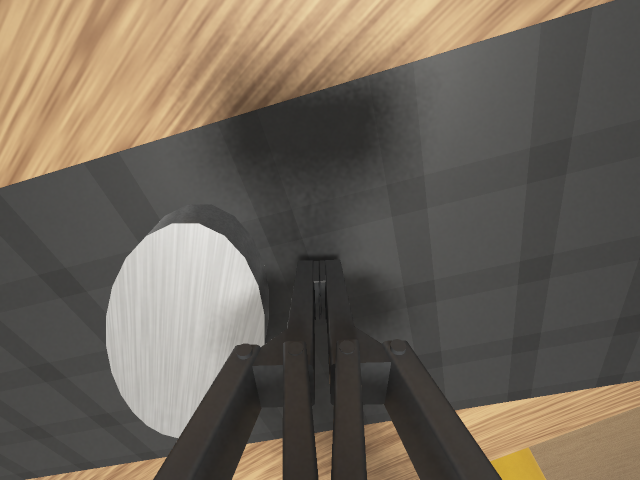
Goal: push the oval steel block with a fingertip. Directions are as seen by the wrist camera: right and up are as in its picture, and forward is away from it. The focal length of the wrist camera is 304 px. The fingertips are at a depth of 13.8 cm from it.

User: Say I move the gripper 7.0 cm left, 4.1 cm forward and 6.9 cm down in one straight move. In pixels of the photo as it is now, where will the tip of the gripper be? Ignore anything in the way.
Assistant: (199, 388)

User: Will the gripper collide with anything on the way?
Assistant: Yes.
